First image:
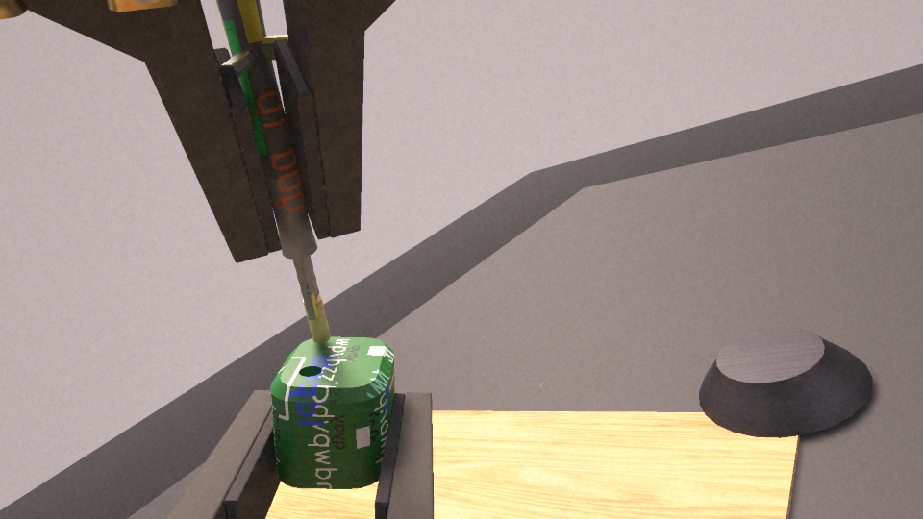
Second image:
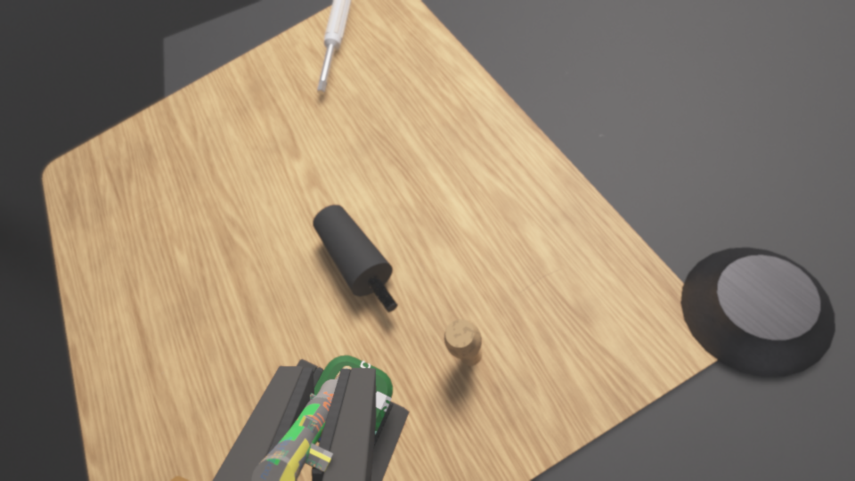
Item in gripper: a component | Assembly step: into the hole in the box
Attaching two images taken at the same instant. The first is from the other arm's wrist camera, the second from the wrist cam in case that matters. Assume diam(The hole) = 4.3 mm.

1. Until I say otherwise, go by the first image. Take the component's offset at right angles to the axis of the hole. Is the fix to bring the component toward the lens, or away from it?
Toward the lens, 13 mm.

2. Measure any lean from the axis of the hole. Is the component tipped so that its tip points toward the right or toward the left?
Its tip points toward the right.

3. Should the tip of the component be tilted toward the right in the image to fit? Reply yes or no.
no

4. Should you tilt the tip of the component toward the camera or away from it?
toward

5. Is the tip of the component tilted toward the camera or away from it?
away

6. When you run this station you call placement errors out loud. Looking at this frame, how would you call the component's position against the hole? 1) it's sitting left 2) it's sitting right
2

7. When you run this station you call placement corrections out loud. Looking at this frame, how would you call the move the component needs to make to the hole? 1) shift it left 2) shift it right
1

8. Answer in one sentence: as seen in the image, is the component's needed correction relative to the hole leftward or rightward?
Its needed correction is leftward.
